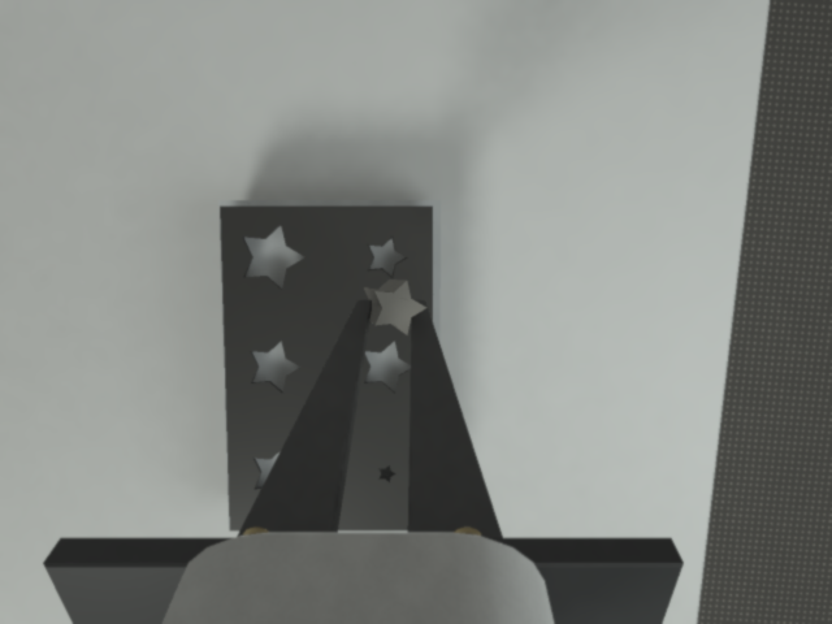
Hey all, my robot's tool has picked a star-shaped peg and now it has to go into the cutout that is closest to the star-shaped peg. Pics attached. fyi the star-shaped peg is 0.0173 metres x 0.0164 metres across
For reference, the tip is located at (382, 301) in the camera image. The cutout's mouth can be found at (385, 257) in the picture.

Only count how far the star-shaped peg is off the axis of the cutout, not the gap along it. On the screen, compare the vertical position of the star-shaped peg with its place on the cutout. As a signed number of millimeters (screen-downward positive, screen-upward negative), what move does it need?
-18 mm
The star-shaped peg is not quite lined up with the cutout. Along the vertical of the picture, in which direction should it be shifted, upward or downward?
Upward
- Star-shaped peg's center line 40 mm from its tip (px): (395, 307)
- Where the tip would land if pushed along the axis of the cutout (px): (387, 295)
